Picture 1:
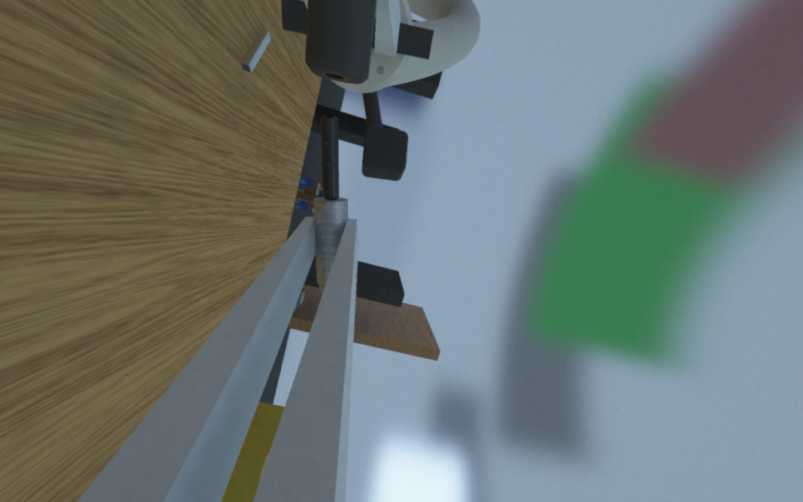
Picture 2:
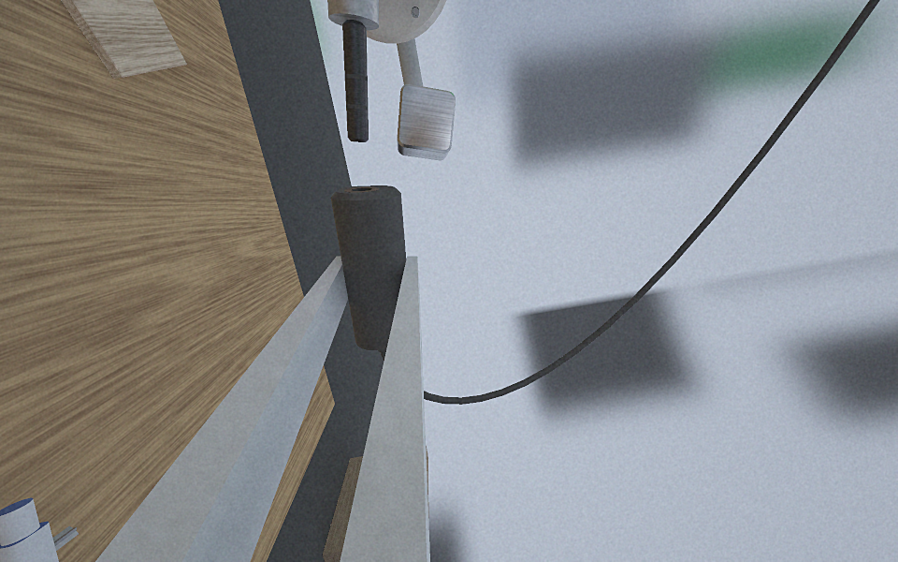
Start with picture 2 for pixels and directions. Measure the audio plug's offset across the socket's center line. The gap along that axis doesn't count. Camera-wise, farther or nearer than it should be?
Farther
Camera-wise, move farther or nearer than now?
Nearer
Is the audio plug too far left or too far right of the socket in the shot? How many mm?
Right, 0.8 mm
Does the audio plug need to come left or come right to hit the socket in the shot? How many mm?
Left, 0.8 mm
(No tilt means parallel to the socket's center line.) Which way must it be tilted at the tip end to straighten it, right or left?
right
